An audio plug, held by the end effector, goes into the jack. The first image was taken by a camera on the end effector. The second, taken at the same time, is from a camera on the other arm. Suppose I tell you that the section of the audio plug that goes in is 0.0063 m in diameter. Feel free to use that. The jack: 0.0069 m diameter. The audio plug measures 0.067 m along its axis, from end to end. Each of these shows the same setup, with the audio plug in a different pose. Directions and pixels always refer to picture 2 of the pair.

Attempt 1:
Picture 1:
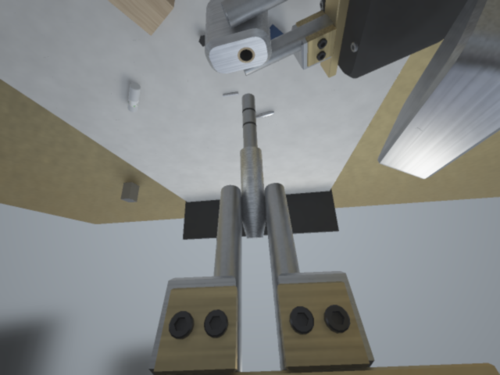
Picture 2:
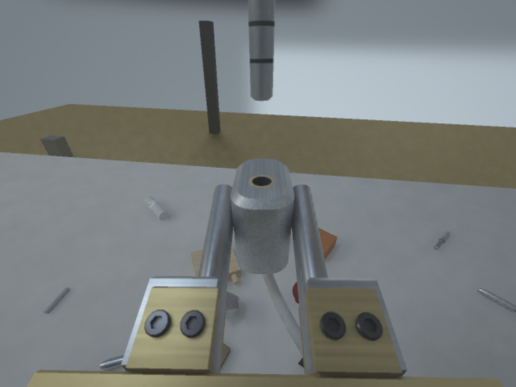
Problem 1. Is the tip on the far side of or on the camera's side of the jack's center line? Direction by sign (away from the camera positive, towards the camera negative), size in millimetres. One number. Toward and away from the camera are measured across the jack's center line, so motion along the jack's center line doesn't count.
0.0
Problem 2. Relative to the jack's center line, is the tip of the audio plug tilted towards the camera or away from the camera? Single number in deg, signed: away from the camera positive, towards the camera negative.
0
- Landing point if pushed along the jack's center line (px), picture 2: (261, 181)
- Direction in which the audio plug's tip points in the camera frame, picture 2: [0.01, 0.84, 0.54]

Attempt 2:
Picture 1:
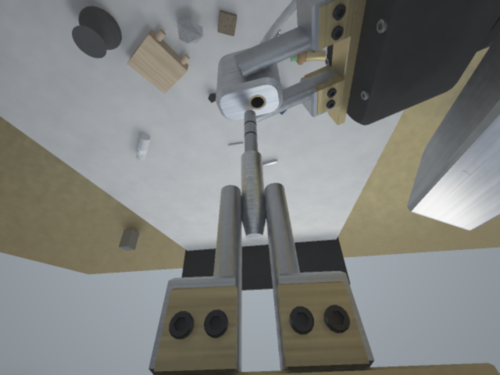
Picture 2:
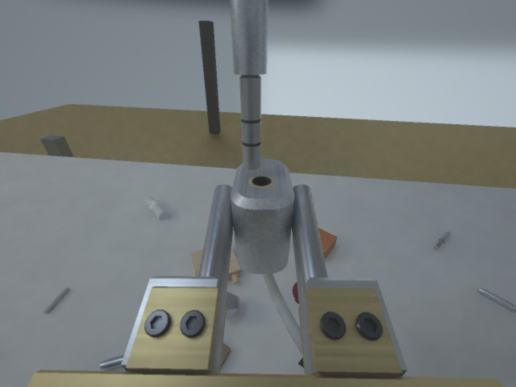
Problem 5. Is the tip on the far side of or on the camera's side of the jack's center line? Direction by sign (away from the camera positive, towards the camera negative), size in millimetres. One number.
5.1
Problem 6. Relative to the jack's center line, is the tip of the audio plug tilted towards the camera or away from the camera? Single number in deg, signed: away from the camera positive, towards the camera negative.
0
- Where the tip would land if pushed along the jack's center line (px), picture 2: (252, 174)
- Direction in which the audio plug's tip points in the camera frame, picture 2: [0.00, 0.85, 0.53]

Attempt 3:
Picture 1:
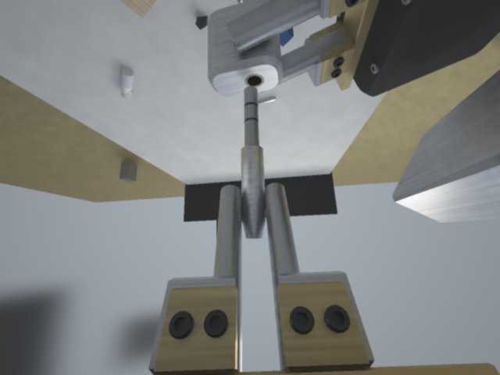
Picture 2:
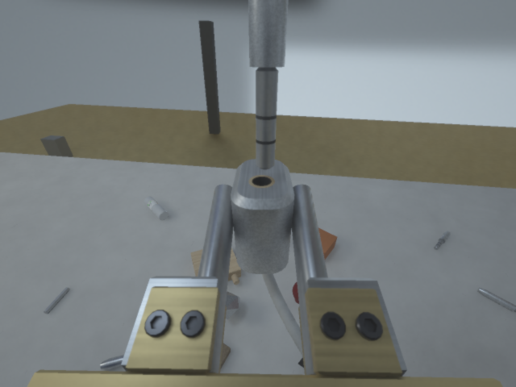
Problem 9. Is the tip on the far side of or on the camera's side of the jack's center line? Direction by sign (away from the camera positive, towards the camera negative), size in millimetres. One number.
1.8
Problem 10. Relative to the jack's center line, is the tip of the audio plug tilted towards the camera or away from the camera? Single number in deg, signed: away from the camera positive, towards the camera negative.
-1
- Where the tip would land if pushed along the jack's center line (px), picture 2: (265, 178)
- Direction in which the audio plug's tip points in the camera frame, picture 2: [0.00, 0.85, 0.52]

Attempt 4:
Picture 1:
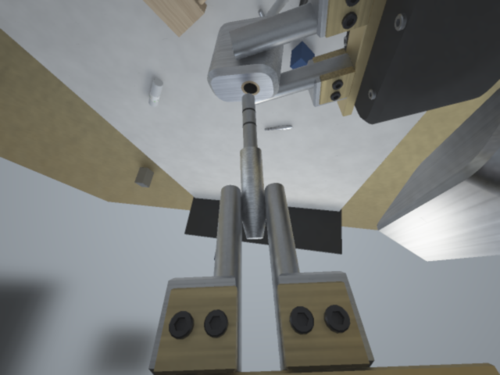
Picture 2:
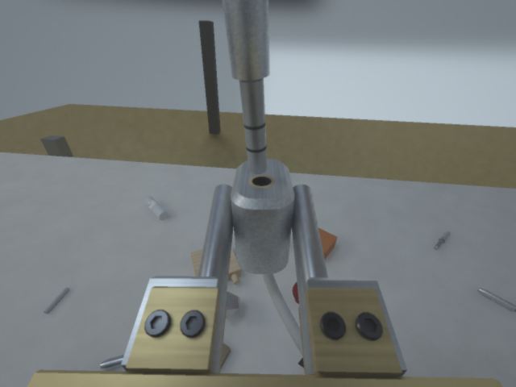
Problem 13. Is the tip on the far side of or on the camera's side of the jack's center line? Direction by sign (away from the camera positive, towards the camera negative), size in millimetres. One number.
1.0
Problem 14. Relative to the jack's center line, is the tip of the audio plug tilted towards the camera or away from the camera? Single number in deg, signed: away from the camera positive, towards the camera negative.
10
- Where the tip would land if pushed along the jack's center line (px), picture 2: (258, 179)
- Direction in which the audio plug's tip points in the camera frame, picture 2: [0.06, 0.74, 0.67]
